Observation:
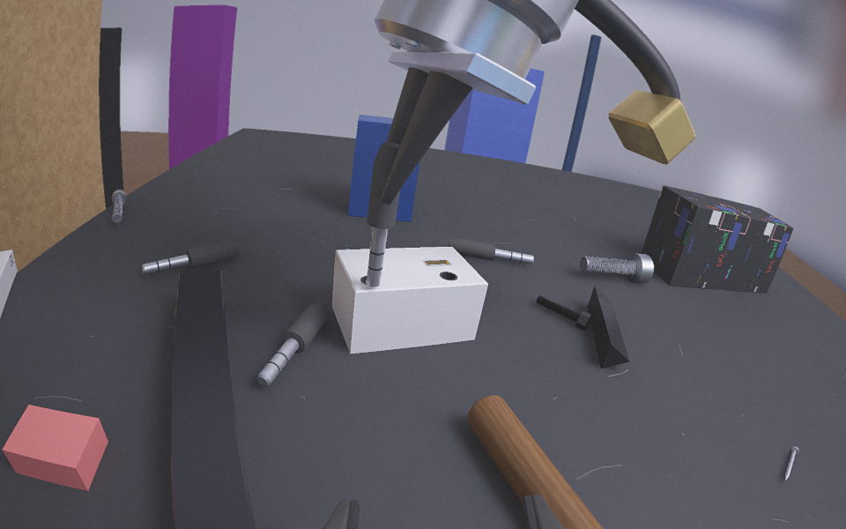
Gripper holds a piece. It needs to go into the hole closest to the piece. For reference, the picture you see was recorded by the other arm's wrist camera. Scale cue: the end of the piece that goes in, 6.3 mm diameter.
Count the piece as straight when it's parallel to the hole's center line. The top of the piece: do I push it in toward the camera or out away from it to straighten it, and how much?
Out away from the camera, 2.6 degrees

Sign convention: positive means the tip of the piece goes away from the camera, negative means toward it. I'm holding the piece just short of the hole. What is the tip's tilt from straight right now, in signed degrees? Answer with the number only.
2.6

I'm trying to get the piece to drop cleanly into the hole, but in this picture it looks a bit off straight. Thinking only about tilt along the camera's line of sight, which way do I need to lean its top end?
Away from the camera

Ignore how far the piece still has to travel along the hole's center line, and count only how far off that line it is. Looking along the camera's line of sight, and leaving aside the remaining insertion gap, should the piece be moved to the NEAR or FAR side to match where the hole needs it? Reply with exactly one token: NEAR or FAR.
FAR

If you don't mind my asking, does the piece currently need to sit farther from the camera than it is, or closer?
farther

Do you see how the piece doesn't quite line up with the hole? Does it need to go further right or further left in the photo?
It needs to go further left.
